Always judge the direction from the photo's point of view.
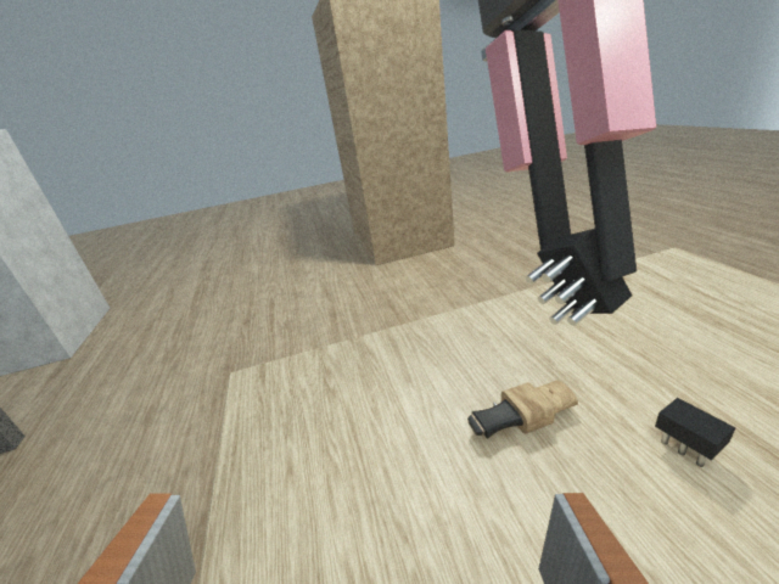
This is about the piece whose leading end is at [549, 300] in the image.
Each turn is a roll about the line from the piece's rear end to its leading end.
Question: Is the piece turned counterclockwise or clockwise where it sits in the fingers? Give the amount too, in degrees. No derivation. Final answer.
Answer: 8° counterclockwise
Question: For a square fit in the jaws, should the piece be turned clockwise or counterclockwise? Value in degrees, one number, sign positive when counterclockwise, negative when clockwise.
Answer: -8
